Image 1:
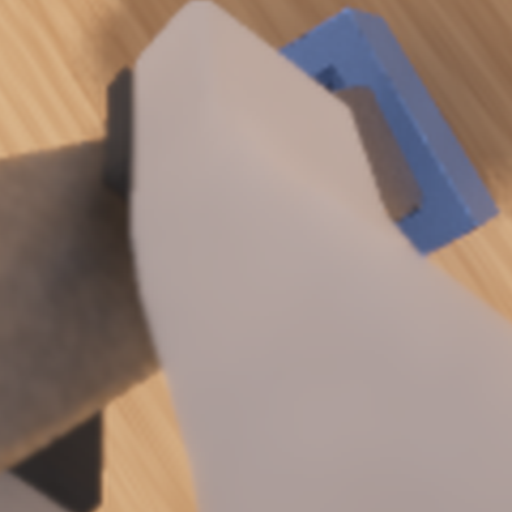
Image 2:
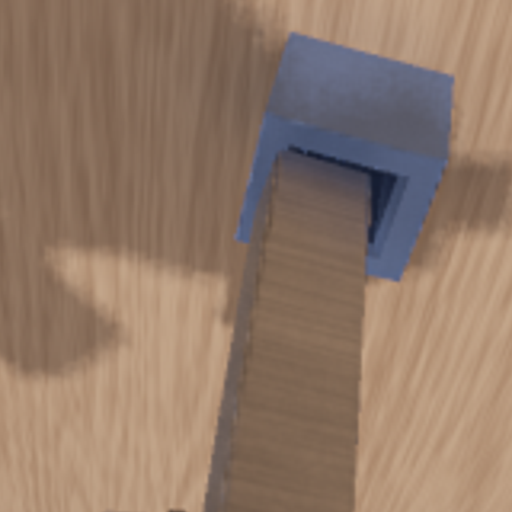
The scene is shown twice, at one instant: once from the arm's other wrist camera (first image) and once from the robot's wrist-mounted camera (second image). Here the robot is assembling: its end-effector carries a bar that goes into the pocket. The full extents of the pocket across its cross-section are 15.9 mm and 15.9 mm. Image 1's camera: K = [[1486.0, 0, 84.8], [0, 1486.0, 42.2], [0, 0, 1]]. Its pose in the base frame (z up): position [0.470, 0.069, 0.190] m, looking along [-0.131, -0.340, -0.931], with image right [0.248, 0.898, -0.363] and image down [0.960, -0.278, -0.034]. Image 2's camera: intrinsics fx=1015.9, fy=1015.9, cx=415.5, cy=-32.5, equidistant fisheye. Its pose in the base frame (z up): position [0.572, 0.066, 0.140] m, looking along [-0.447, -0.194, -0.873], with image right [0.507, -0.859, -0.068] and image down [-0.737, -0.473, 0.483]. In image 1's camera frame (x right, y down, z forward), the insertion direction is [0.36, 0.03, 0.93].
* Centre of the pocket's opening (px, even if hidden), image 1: [304, 177]
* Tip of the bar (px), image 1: [337, 169]
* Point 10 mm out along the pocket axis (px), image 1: [283, 182]
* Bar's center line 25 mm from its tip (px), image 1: [274, 195]
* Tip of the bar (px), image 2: [311, 196]
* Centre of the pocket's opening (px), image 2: [335, 204]
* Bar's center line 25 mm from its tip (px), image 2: [297, 315]
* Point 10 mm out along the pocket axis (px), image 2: [327, 249]
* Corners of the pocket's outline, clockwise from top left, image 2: [296, 154], [397, 181], [372, 250], [277, 226]
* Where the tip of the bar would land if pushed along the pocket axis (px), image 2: [312, 192]
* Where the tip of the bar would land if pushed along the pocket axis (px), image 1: [339, 169]
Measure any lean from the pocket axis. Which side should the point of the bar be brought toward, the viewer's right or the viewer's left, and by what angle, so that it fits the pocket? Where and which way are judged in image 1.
The viewer's left, 2.4°
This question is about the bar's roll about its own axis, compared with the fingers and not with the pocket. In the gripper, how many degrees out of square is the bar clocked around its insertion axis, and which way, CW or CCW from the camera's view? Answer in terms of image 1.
20.5° CW
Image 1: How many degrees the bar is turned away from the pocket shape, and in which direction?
4.9° clockwise
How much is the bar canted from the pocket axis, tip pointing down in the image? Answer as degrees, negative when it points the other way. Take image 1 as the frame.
-3.1
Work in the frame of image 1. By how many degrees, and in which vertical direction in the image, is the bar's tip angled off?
3.1° up
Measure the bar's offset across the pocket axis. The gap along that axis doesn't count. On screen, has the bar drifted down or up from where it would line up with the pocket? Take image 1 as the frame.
Up
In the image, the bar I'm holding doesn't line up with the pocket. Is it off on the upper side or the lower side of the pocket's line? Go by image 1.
upper
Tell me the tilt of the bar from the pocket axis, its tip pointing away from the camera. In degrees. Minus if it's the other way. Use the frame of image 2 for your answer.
1.2
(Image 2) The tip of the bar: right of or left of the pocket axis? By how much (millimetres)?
3.9 mm left
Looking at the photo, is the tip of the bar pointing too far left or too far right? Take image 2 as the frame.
It's pointing too far left.
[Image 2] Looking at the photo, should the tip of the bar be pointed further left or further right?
It should be pointed further right.
